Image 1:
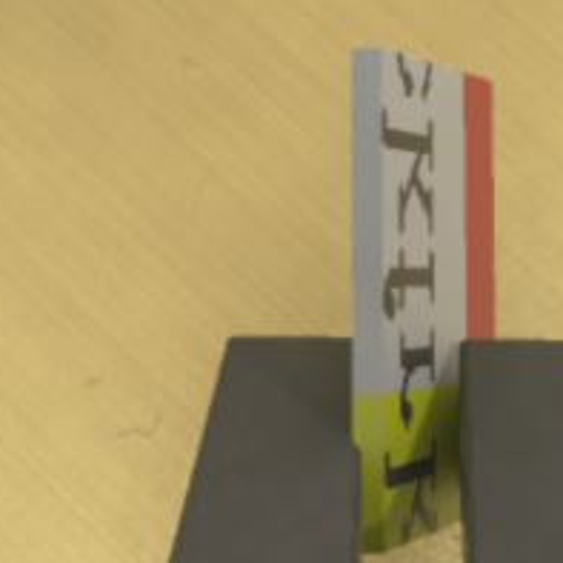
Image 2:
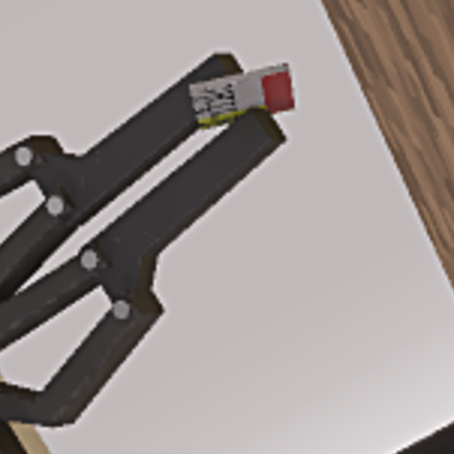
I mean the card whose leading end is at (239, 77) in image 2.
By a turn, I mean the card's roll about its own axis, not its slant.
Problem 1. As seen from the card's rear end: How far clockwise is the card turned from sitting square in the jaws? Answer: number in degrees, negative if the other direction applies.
-20
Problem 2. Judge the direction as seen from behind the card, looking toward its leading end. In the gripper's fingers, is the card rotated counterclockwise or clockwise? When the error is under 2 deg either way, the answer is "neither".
counterclockwise
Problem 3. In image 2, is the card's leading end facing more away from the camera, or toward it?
toward
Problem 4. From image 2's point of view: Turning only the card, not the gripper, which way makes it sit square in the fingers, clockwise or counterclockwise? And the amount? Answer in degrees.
counterclockwise, 20 deg
